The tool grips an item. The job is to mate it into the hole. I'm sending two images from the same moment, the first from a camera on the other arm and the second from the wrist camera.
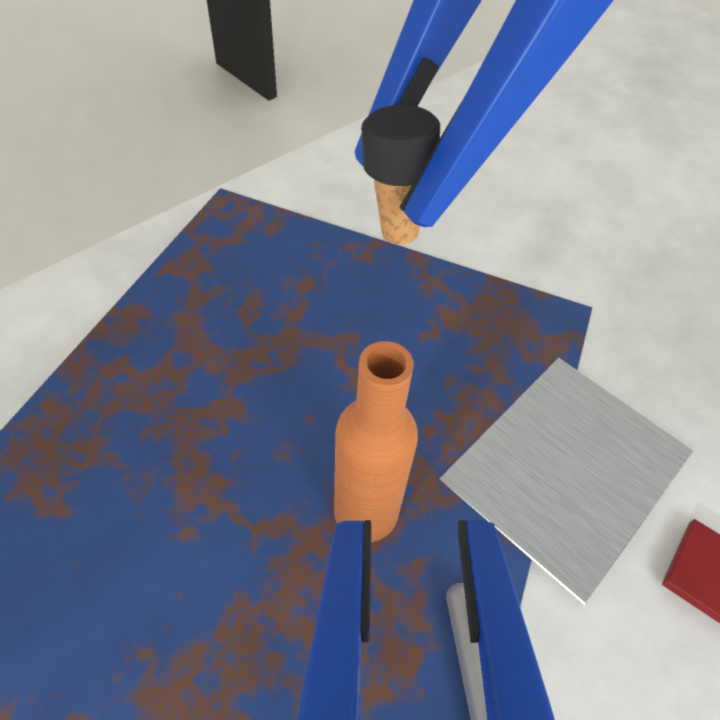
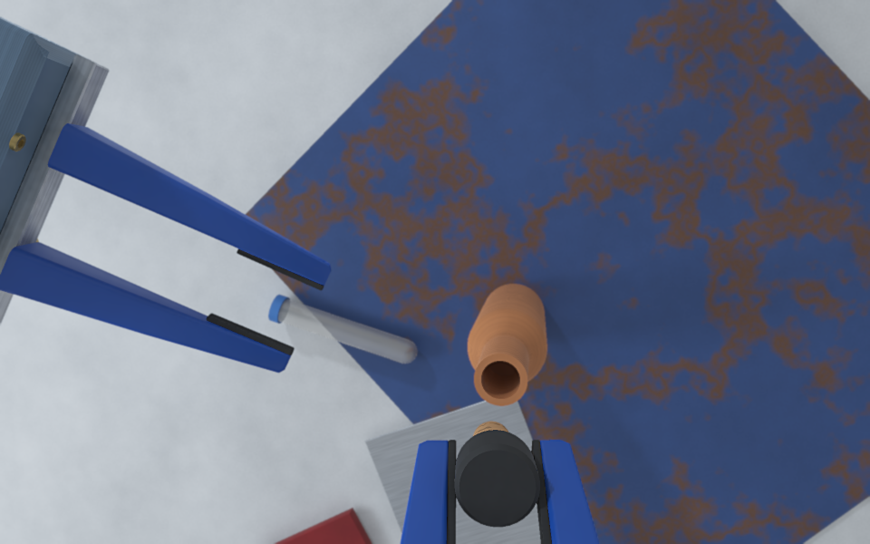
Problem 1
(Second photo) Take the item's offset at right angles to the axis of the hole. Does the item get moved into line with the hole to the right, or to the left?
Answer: left
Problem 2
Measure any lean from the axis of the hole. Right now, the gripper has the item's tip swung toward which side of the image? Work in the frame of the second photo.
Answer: Left
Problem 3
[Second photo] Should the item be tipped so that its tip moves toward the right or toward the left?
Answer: Its tip should move toward the right.
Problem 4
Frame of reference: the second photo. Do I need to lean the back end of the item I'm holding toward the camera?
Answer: No.
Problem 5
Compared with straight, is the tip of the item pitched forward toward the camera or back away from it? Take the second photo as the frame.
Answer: The tip is pitched back away from the camera.
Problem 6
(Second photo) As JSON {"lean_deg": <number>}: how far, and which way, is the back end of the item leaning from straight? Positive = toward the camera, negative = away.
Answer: {"lean_deg": 4.0}
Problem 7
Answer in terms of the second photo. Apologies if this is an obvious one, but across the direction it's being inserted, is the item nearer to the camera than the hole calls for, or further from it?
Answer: nearer
